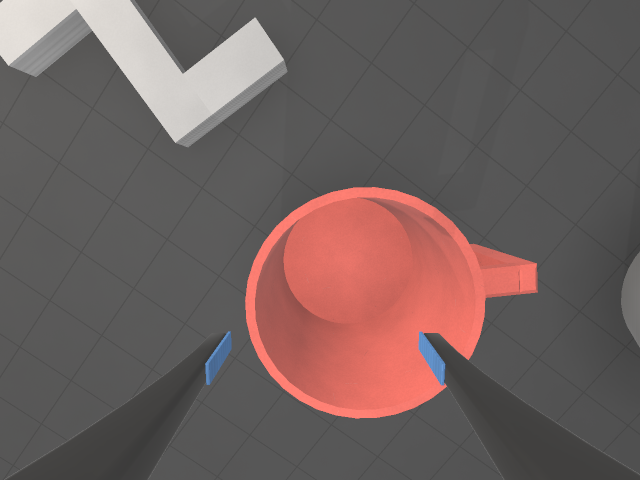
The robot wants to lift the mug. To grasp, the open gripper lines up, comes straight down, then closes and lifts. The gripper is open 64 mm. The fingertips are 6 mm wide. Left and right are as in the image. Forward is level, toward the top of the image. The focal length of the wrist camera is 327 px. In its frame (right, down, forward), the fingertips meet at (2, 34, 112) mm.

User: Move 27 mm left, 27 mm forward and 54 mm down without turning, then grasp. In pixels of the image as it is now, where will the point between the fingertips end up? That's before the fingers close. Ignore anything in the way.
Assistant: (269, 240)

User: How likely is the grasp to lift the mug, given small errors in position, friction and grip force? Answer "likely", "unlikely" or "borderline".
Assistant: likely

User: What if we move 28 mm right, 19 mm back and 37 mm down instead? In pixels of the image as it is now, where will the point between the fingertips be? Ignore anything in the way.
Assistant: (385, 344)

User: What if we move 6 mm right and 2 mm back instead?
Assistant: (342, 346)

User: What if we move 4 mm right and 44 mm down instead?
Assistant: (333, 300)

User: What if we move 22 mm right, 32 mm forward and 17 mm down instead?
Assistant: (383, 240)
